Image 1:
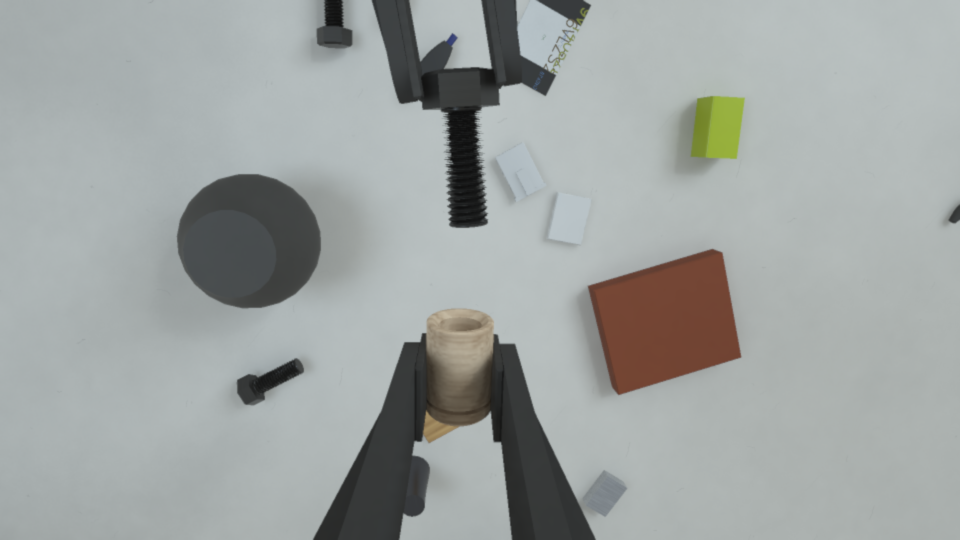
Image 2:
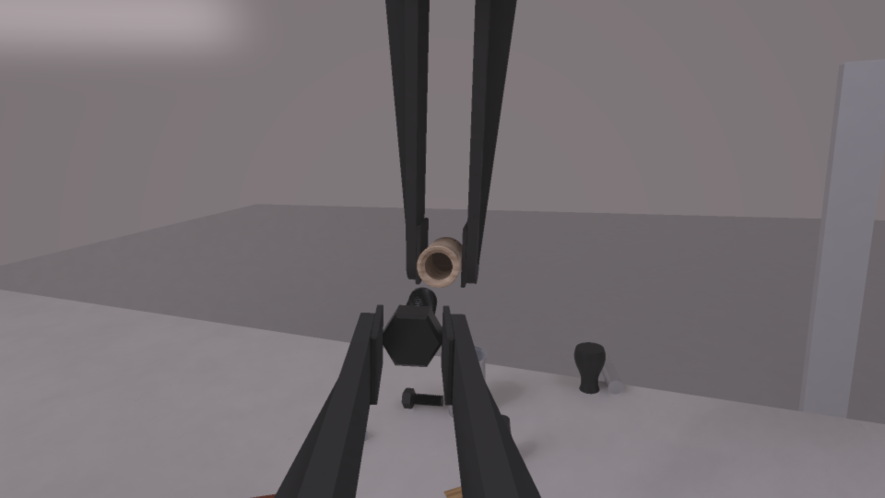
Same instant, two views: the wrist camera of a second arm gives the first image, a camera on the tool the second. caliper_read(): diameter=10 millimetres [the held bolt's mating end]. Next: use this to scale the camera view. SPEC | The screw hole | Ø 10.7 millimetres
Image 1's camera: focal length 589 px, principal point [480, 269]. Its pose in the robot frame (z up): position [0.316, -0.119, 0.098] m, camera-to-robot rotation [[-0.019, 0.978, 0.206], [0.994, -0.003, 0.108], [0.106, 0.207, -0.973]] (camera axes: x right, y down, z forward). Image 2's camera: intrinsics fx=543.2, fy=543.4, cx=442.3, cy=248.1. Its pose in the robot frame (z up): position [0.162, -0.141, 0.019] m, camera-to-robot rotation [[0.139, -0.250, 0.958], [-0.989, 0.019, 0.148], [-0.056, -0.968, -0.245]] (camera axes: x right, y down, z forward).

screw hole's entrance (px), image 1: [460, 319]
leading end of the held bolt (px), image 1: [468, 224]
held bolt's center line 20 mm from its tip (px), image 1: [463, 140]
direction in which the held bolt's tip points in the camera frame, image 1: [0.06, 0.97, 0.23]
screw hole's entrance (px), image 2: [438, 267]
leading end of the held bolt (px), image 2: [423, 300]
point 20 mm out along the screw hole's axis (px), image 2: [429, 278]
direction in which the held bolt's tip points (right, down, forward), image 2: [0.06, -0.23, 0.97]
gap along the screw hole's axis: 21.8 mm
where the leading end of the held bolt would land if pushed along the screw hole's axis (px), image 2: [433, 285]
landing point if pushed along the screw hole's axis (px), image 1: [466, 308]

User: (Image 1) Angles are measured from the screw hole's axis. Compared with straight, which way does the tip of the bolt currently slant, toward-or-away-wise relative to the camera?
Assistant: Toward the camera

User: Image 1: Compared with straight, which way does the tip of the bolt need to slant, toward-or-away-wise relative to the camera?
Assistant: Away from the camera

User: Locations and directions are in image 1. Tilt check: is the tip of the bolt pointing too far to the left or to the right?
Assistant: right

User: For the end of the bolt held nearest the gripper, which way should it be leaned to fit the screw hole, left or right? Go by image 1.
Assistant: right

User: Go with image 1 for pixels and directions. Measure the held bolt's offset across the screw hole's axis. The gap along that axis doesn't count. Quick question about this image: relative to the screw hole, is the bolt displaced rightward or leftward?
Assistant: It's displaced rightward.

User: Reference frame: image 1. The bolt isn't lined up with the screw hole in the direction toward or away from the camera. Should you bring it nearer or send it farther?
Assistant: Nearer

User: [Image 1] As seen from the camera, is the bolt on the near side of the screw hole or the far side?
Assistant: far
